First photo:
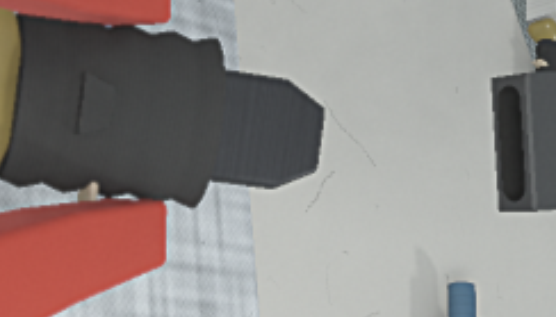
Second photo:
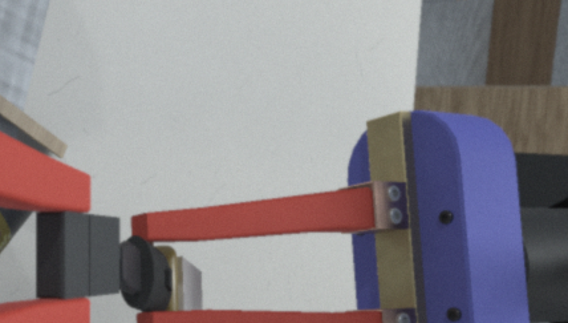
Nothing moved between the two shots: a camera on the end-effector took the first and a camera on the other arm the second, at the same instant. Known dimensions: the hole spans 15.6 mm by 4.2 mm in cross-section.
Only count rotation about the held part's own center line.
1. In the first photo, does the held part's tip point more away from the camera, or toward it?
Away
